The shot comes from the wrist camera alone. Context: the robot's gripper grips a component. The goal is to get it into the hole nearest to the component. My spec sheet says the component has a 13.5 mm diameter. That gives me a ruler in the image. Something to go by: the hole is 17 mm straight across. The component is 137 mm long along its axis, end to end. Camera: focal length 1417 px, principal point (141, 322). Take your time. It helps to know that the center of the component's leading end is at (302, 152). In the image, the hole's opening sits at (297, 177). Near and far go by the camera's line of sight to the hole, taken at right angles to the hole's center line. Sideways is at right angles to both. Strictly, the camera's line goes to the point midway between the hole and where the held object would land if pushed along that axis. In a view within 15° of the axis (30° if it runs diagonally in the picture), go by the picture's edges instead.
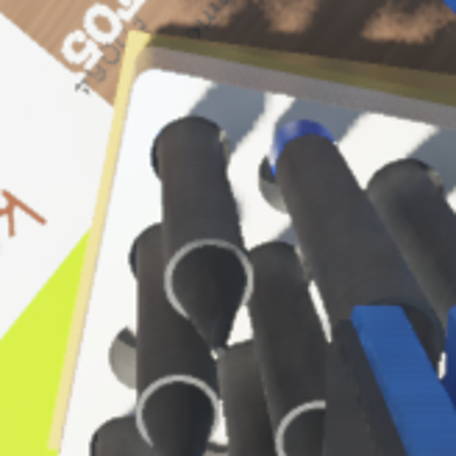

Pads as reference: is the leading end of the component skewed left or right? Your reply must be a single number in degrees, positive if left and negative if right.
0

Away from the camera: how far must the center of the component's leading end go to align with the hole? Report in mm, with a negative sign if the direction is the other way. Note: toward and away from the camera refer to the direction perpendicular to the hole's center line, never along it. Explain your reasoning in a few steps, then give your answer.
Leading end at (302, 152), hole at (297, 177)
Gap along the axis ≈ 9.3 mm
Pushed straight in, it lands at (297, 141)
Its miss has a component of 32.1 px closer to the camera
Scale that way ≈ 4.67 px/mm
Offset = 32.1 / 4.67 = 6.9 mm
Final answer: 6.9
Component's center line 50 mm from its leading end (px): (334, 221)
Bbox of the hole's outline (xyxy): [256, 136, 338, 216]
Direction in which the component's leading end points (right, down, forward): [0.00, -0.34, 0.94]
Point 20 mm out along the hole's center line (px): (308, 202)
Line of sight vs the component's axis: 15 degrees
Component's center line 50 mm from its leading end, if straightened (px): (334, 221)
